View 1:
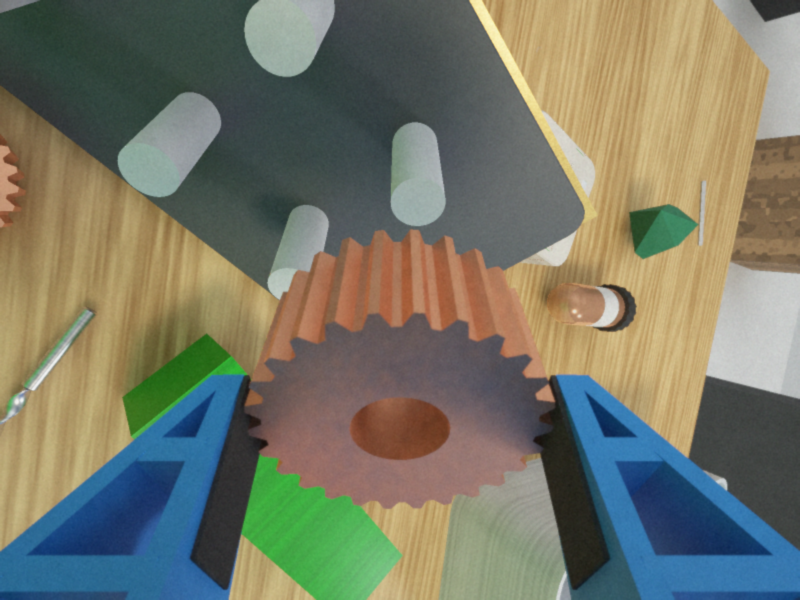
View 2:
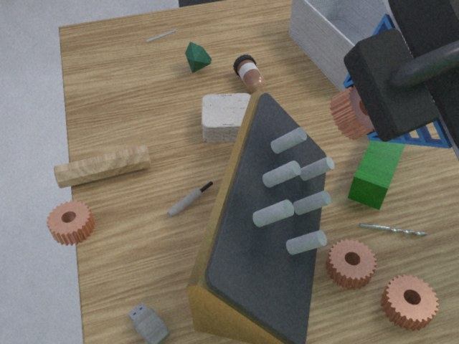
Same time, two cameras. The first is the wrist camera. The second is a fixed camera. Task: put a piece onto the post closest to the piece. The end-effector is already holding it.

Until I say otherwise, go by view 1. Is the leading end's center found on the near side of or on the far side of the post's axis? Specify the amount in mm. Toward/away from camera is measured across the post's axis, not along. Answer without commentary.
far side, 0.5 mm
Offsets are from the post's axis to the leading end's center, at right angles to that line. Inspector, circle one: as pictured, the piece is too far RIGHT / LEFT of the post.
Left
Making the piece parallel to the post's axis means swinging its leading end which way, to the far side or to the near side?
near side
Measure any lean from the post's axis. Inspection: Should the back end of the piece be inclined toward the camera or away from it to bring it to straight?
The back end should be inclined 6° away from the camera.
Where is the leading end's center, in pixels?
[399, 338]
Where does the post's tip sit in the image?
[418, 202]
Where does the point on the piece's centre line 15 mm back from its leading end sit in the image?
[399, 412]
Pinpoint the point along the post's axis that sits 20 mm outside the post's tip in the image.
[421, 255]
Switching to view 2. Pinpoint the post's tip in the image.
[302, 133]
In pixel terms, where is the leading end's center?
[345, 117]
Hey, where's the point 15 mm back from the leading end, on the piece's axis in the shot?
[361, 109]
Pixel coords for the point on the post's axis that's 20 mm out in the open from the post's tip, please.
[321, 124]
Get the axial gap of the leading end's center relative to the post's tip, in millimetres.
41.3 mm
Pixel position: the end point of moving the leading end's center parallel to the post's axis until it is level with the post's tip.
[304, 137]
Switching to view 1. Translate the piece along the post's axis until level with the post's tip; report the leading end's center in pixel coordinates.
[399, 205]
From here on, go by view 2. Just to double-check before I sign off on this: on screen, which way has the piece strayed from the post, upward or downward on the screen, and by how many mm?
Downward, 4.2 mm
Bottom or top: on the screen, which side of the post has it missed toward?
bottom
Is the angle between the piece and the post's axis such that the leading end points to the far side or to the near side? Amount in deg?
far side, 6 deg
